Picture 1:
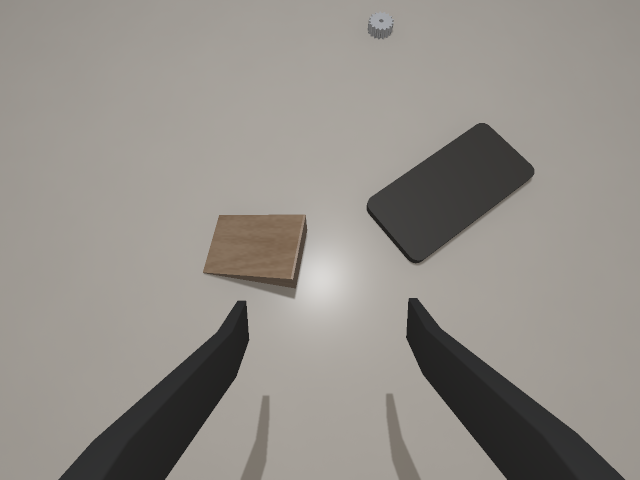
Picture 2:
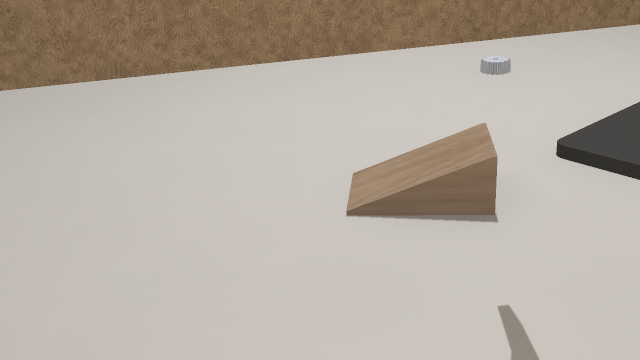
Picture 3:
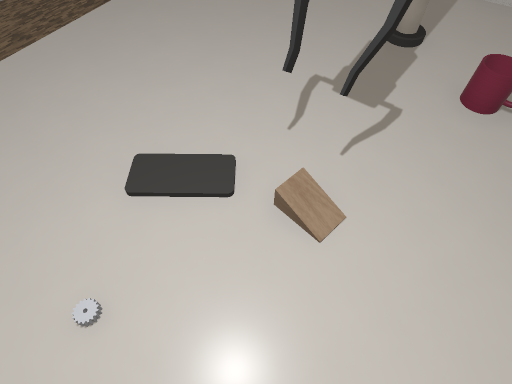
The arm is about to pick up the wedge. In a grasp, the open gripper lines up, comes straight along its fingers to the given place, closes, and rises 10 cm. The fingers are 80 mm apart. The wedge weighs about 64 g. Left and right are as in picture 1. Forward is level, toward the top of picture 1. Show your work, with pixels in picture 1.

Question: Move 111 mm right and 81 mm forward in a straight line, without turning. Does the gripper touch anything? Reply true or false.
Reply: Path of the gripper's tip: [327, 319] to [518, 176]
Height above the table: 144 mm to 144 mm
Nothing is in the way.
Answer: false
